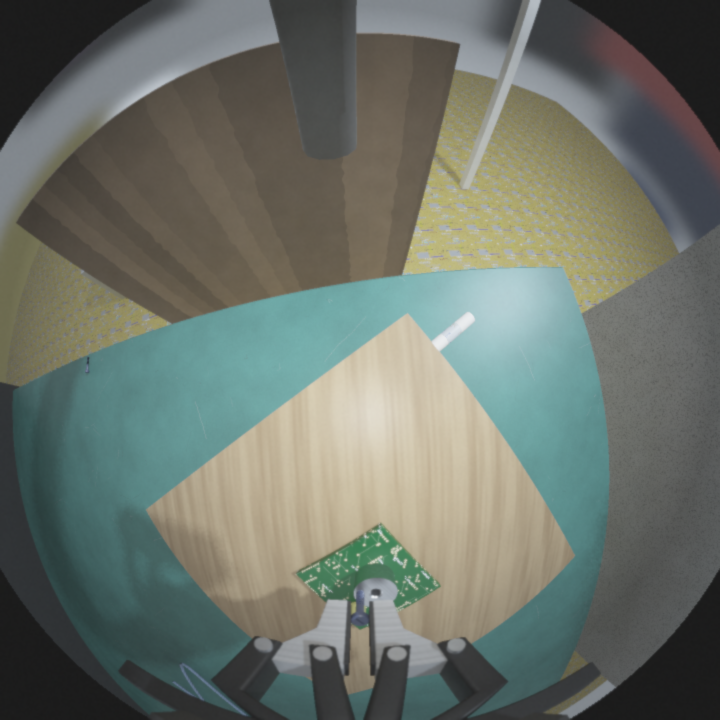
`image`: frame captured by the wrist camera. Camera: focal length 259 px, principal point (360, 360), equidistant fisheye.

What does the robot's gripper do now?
Shift the gripped fastener 5.6 mm right and 0.7 mm to the far side. Then guide it straight in.
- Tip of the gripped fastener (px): (360, 592)
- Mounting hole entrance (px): (375, 593)
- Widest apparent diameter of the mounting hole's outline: 11 px
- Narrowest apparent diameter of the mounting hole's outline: 8 px
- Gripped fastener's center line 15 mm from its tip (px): (360, 618)
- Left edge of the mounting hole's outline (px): (370, 593)
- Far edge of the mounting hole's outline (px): (375, 597)
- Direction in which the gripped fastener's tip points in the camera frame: [0.01, 0.21, 0.98]
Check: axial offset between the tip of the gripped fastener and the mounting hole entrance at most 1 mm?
Yes
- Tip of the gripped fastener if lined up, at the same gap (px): (375, 593)
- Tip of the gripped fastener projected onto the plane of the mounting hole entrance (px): (360, 592)
